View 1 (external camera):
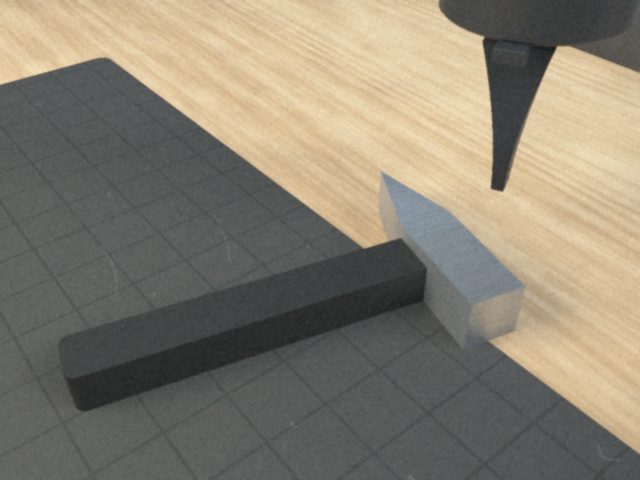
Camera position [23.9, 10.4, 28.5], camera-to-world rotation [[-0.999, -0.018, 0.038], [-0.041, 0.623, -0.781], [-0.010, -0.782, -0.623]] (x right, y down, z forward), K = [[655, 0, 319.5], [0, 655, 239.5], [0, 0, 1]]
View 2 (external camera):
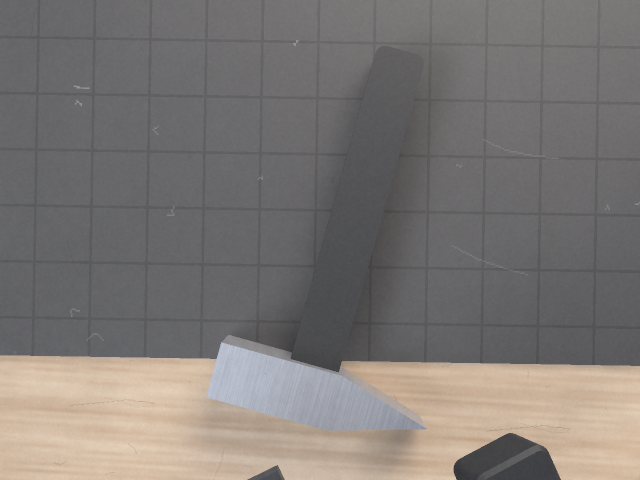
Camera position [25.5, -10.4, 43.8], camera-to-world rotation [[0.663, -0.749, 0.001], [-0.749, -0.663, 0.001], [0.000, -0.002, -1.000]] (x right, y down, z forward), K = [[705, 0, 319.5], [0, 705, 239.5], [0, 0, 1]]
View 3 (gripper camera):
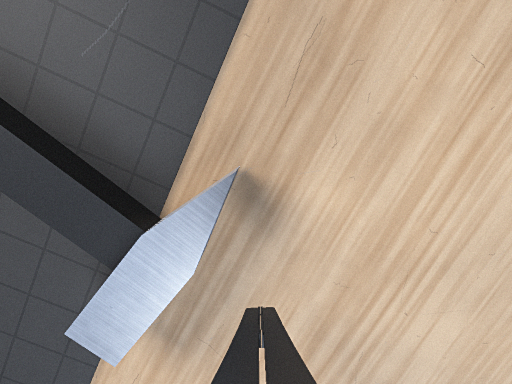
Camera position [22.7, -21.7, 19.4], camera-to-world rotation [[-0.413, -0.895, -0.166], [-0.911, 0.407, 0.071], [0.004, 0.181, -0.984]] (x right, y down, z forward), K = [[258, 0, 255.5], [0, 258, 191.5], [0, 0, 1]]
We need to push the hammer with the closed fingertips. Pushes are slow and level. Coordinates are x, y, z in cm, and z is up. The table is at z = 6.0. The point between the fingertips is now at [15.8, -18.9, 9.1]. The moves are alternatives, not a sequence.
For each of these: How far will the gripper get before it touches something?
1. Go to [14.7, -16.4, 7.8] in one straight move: All the way
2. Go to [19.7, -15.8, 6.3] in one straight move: About 3.0 cm
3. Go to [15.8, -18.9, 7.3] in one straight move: All the way
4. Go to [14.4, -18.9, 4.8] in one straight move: About 3.3 cm
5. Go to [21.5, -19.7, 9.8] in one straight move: All the way
